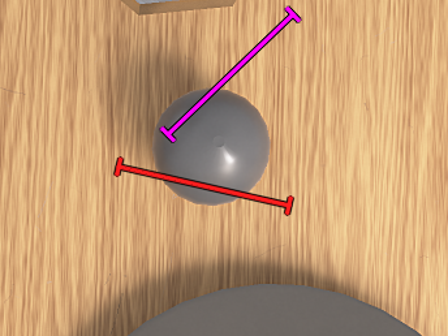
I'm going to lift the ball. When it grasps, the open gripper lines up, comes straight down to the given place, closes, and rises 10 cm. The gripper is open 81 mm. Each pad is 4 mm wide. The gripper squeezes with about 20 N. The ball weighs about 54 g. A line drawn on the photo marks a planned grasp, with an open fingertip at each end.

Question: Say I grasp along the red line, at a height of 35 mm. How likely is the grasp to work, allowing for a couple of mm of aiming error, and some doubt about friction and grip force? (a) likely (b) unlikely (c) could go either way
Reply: b
